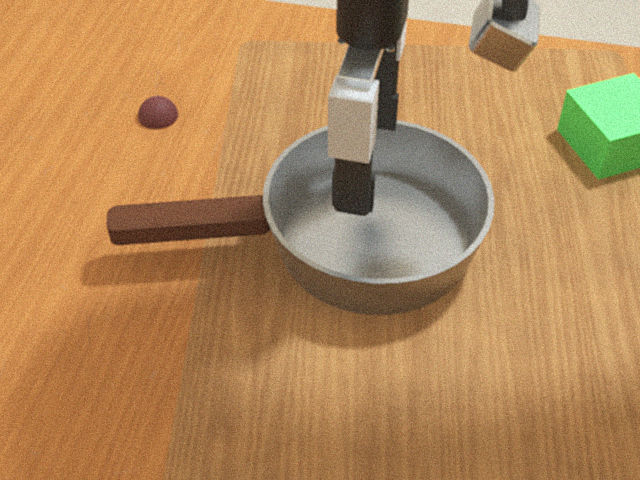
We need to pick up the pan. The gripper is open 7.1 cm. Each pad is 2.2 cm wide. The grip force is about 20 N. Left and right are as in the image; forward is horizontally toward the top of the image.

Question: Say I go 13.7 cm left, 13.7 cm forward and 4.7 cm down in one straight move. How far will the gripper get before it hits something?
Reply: About 5.4 cm
